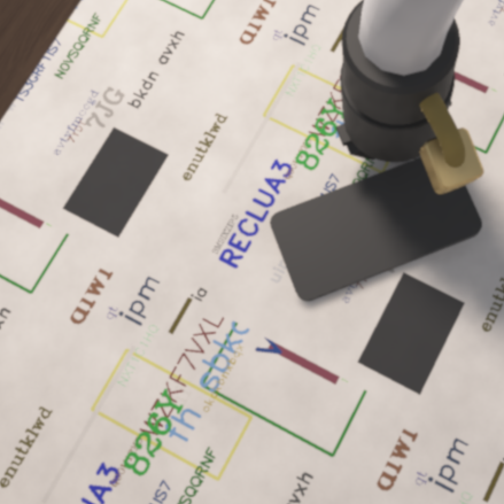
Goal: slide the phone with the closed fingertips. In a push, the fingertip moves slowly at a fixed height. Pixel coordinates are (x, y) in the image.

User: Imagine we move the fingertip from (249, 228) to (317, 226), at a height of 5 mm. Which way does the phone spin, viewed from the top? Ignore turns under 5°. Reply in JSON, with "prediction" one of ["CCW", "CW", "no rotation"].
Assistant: {"prediction": "no rotation"}
